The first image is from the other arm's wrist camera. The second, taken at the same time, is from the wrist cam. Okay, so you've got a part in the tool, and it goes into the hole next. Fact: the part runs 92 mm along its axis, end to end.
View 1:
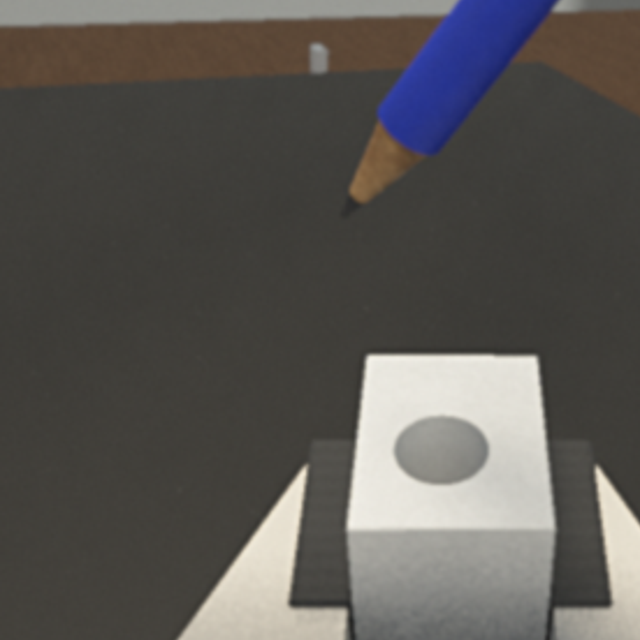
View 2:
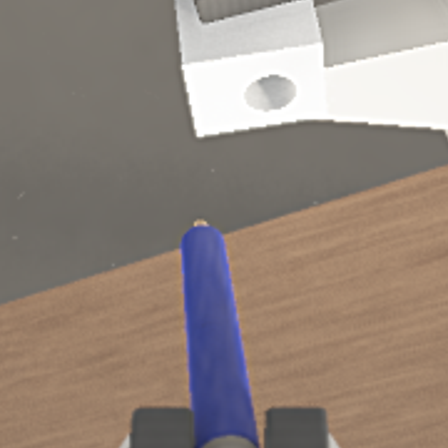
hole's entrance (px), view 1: [441, 448]
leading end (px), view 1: [343, 215]
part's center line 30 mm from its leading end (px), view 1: [501, 9]
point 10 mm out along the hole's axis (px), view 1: [441, 379]
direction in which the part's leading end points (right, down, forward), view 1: [-0.58, 0.67, 0.46]
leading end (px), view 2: [199, 219]
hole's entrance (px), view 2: [270, 93]
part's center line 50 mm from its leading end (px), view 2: [213, 336]
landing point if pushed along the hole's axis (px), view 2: [190, 143]
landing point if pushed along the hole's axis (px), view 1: [351, 345]
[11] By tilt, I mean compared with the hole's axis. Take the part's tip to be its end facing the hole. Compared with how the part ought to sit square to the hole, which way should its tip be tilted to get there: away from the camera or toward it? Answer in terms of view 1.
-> Toward it
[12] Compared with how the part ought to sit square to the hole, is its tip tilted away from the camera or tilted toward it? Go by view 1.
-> Away from the camera
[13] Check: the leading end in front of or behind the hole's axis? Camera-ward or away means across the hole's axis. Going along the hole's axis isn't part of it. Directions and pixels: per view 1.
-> behind
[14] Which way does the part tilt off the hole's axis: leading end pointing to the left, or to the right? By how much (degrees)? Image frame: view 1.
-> left, 34°
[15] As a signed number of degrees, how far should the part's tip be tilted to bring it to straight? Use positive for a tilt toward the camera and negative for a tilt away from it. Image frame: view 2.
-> +34°
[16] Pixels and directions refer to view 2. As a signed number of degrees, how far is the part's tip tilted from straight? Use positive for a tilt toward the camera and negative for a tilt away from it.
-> -34°
